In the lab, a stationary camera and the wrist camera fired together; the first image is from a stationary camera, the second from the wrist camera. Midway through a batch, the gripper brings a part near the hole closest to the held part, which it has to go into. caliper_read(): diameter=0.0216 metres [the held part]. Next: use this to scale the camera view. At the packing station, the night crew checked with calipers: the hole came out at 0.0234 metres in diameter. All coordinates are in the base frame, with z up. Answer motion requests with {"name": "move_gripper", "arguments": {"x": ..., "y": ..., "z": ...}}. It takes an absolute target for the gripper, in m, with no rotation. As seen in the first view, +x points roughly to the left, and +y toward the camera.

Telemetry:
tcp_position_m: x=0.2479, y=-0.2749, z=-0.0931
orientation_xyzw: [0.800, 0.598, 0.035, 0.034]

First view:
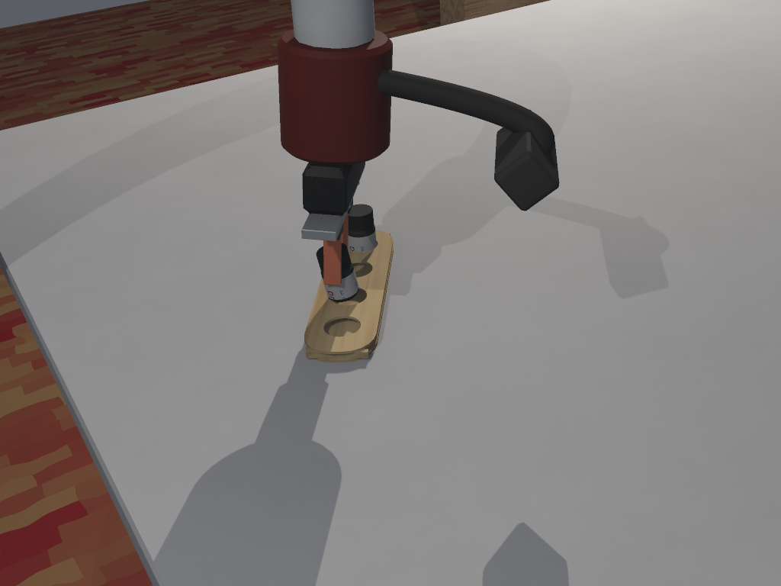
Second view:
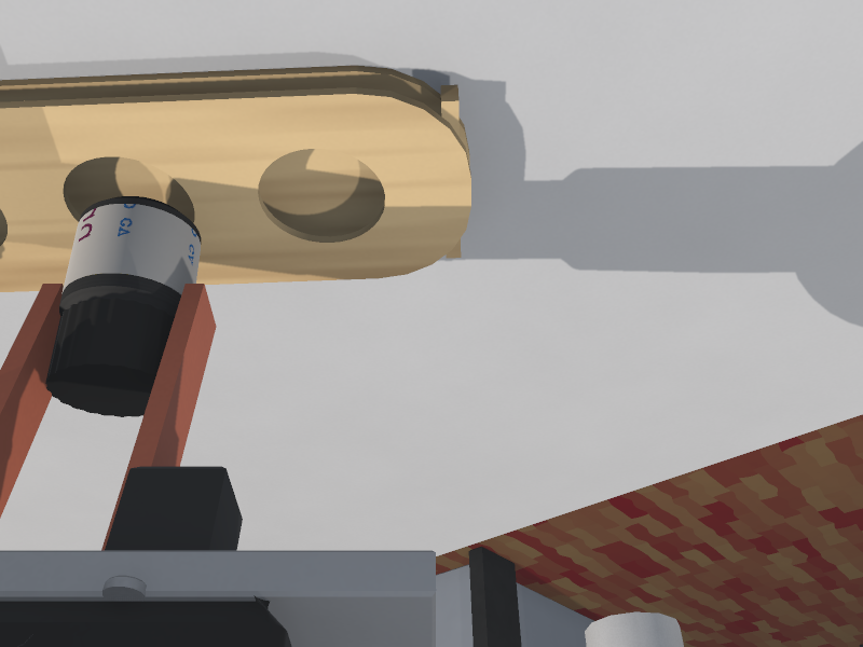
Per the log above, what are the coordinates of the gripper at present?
x=0.2479, y=-0.2749, z=-0.0931
